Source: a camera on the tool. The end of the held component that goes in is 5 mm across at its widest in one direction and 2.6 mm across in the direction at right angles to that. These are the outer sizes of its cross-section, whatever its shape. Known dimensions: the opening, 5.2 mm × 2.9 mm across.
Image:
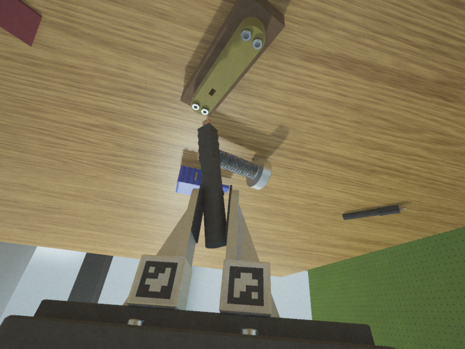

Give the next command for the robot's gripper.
Tilt the held component's tail end 11.1° left, pivoting on its tip. Roll it 24.8° counterclockwise, as seen from its tail end. Move the held component 6.3 mm to the near side. Then push it straight in.
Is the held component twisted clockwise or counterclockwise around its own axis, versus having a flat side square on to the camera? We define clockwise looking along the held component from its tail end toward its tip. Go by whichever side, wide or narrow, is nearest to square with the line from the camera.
Counterclockwise
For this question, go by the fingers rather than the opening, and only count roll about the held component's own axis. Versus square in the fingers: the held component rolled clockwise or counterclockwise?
Counterclockwise
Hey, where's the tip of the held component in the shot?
[206, 121]
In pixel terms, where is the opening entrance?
[212, 92]
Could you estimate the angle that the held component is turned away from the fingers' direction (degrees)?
13.8°
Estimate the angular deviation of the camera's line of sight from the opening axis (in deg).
39.7°
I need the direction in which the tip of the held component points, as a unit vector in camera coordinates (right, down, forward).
[-0.12, -0.85, 0.51]
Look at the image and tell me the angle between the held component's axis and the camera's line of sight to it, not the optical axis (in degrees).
45.8°
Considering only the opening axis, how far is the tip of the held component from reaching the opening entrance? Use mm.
18.2 mm
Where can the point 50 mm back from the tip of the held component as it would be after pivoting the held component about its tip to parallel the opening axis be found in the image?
[192, 196]
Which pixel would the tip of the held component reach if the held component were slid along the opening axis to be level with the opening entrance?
[210, 100]
